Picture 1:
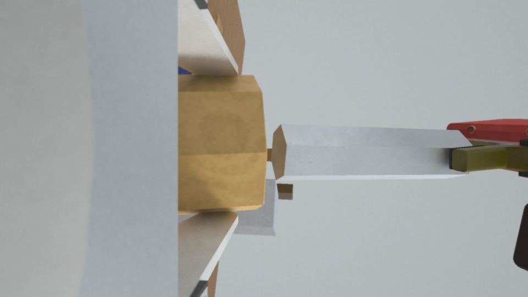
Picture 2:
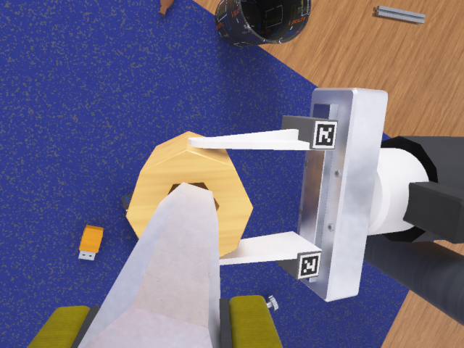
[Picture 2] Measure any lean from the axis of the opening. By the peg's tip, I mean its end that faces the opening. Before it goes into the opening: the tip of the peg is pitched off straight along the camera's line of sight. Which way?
Away from the lens
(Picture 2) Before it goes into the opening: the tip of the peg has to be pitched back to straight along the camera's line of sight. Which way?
Toward the lens
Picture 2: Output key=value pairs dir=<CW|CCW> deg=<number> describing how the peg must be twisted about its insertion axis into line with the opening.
dir=CCW deg=21.2
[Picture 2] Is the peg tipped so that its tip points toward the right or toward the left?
Its tip points toward the right.
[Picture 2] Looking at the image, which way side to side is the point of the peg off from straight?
Right
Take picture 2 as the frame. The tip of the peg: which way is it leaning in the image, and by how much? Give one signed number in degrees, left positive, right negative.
-3.4°
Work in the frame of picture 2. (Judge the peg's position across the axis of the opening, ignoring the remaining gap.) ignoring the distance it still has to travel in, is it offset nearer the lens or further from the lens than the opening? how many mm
nearer the lens, 2.4 mm
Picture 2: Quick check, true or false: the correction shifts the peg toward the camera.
False
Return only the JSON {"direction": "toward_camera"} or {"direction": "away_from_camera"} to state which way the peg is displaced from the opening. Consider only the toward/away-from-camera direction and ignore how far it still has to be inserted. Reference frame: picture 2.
{"direction": "toward_camera"}
